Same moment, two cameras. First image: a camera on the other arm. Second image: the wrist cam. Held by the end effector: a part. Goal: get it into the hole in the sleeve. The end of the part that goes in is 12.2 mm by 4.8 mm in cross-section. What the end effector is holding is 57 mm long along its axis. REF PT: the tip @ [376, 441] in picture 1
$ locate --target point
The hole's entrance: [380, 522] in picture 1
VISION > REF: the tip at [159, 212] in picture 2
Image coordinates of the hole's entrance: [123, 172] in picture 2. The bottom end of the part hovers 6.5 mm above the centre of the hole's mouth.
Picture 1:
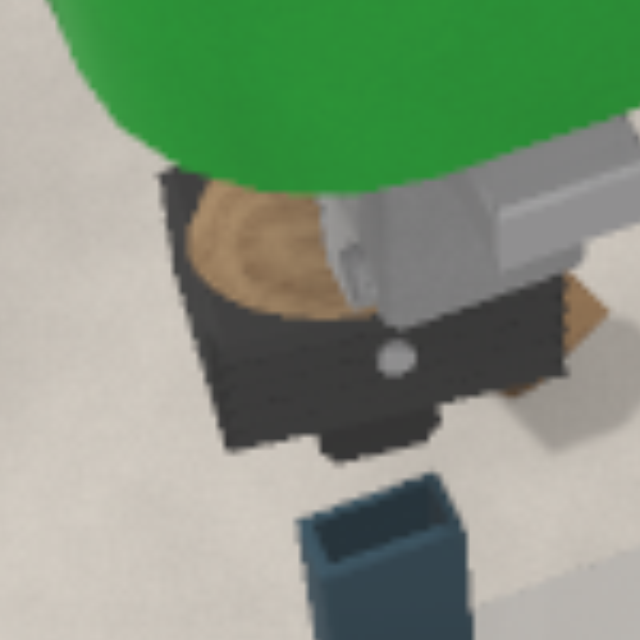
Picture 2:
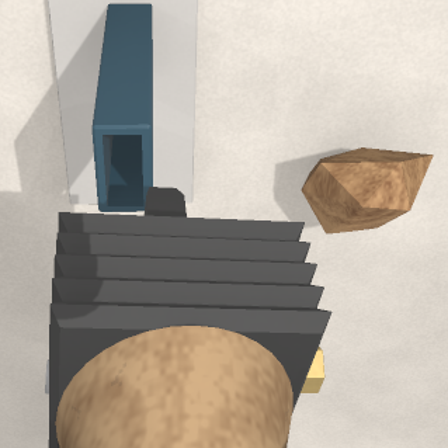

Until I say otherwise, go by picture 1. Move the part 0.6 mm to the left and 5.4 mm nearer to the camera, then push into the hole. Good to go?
No. Tilt the part's rear end 3° nearer to the camera, pivoting on its tip. Turn it 6° anticlockwise, as seen from its rear end. Then make that move, and push it straight in.
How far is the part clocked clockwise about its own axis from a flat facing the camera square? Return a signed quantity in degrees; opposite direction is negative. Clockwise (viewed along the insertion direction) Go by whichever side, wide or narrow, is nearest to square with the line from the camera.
-11
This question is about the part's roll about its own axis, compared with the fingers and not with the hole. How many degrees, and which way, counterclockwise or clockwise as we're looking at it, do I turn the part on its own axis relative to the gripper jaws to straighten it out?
6 degrees counterclockwise
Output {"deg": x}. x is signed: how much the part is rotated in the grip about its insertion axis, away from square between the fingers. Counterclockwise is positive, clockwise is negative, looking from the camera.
{"deg": -6}
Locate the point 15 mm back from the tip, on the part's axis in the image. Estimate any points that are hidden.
[368, 340]
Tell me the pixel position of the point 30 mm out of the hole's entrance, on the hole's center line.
[357, 334]
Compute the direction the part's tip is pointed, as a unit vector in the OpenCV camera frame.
[0.01, 0.65, 0.76]
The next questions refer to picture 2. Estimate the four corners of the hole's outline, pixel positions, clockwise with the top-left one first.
[102, 135], [141, 134], [143, 206], [107, 206]
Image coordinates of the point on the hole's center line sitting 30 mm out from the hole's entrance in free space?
[114, 341]
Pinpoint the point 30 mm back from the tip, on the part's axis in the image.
[173, 410]
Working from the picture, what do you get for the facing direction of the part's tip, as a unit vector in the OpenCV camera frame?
[-0.06, -0.62, 0.78]
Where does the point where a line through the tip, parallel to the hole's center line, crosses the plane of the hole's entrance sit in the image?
[159, 182]
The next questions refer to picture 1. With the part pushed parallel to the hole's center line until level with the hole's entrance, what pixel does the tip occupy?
[380, 479]
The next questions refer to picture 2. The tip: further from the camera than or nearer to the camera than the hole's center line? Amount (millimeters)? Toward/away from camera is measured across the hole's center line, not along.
Further, 1.8 mm
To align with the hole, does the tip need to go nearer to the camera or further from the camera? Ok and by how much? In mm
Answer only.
Nearer, 1.8 mm
